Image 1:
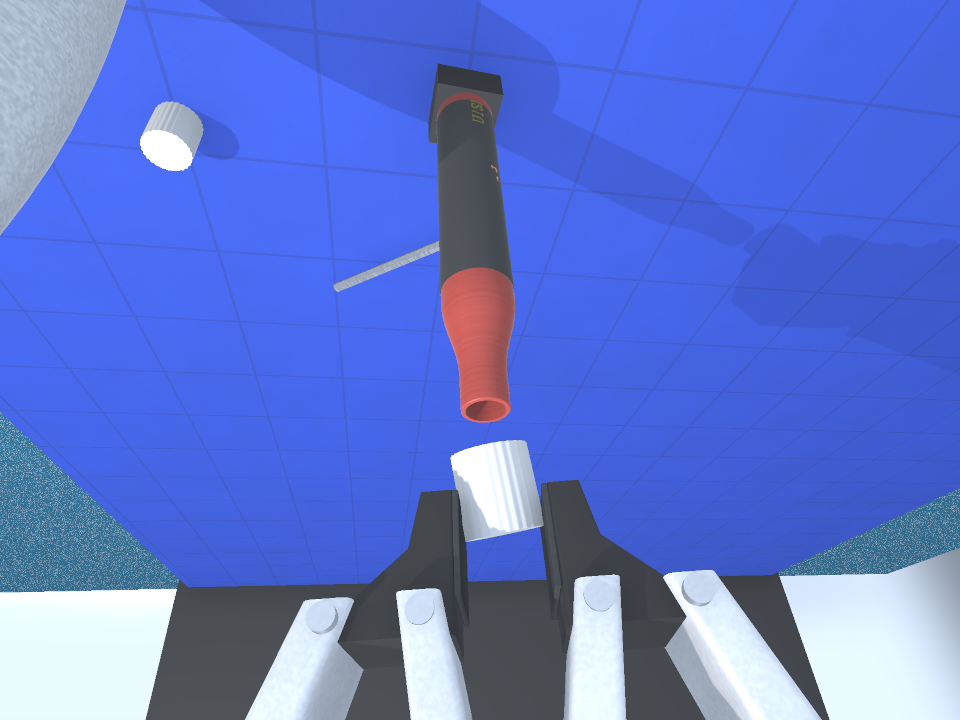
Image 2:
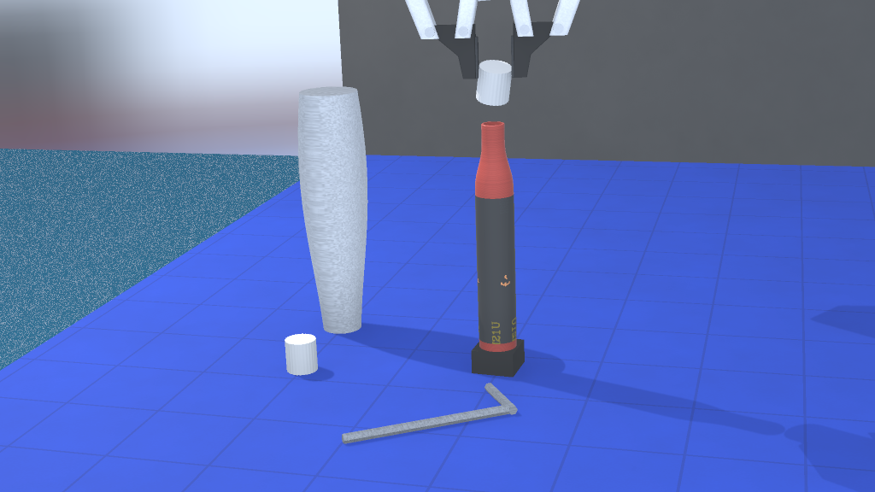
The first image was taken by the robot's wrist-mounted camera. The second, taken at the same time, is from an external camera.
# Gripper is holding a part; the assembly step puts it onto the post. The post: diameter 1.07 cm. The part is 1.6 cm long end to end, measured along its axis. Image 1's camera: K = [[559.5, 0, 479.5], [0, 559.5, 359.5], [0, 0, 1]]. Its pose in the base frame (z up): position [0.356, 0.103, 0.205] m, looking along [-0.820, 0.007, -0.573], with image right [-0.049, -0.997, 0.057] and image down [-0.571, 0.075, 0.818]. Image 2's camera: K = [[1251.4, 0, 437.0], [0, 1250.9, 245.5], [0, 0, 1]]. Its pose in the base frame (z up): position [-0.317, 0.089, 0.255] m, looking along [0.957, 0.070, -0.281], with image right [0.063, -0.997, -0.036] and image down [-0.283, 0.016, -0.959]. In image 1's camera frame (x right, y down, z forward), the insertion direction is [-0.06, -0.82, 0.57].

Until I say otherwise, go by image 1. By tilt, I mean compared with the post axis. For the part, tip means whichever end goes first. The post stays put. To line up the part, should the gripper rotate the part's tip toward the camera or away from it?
Rotate the tip 16° away from the camera.
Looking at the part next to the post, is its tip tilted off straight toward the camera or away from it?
Its tip is tilted off toward the camera.
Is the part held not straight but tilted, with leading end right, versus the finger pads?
No
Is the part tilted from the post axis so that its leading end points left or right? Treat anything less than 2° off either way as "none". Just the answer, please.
Left
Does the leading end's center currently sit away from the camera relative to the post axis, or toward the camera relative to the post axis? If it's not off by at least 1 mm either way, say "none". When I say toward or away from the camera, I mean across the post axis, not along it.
Toward
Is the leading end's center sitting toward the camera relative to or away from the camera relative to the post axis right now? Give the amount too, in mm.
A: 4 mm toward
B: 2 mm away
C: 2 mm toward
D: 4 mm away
A
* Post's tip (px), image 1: [485, 411]
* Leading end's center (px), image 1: [488, 450]
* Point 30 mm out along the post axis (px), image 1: [496, 553]
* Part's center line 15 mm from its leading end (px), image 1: [504, 528]
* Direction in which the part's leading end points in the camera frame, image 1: [-0.19, -0.93, 0.32]
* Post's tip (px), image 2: [492, 123]
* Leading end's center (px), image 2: [492, 98]
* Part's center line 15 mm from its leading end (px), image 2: [495, 68]
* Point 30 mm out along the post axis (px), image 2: [491, 58]
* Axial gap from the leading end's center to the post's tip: 11 mm
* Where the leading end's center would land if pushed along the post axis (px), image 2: [492, 122]
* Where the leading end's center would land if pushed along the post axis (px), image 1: [485, 402]
